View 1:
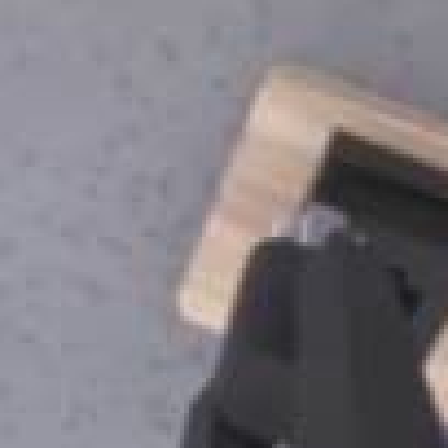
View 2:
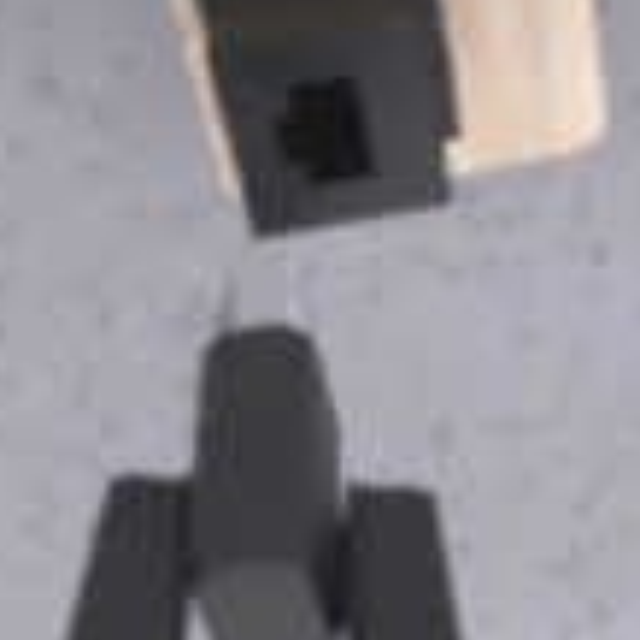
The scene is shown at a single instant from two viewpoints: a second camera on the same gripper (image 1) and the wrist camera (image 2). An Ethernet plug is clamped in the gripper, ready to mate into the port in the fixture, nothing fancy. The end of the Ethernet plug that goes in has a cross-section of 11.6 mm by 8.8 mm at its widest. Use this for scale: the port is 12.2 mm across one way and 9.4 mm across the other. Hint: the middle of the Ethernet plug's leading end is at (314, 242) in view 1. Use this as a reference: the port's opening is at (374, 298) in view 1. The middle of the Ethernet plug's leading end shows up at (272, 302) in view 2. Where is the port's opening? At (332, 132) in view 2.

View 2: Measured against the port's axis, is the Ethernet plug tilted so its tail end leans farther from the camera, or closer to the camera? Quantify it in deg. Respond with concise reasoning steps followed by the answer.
If it were straight, the Ethernet plug would be seen about 35° from end-on
It's seen about 35° from end-on
Its tail end leans 35 - 35 = 0°
So: 0°
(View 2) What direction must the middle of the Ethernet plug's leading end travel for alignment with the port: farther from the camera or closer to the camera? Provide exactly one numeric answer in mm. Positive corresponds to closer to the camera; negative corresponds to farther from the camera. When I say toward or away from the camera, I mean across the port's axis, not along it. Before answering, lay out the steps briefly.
View 2: tip at (272, 302), port at (332, 132)
View 1: tip at (314, 242), port at (374, 298)
Let g be the gap along the axis, d the offset away from view 2's camera, and s the offset to the right in view 2
s ≈ -6.3 mm
In view 2 it looks 16.8 mm out along the axis: 0.5 g + 0.86 d + 0.03 s = 16.8
In view 1 it looks -7.2 mm out along the axis: 0.42 g - 0.47 d + 0.78 s = -7.2
Solving: g = 10.1 mm, d = 13.9 mm
So: 13.9
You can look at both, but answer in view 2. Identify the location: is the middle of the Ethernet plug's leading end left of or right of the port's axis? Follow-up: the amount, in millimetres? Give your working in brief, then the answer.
Tip at (272, 302), port at (332, 132)
Gap along the axis ≈ 10.1 mm
Pushed straight in, it lands at (273, 247)
Its miss has a component of 60.2 px left
Scale that way ≈ 9.57 px/mm
Offset = 60.2 / 9.57 = 6.3 mm
So: left, 6.3 mm
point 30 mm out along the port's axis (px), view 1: (368, 396)
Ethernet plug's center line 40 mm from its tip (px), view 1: (292, 377)
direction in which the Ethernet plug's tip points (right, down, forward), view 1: [0.21, -0.42, 0.88]
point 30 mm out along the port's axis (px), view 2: (338, 304)
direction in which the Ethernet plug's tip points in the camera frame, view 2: [0.01, -0.63, 0.78]
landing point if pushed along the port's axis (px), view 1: (318, 216)
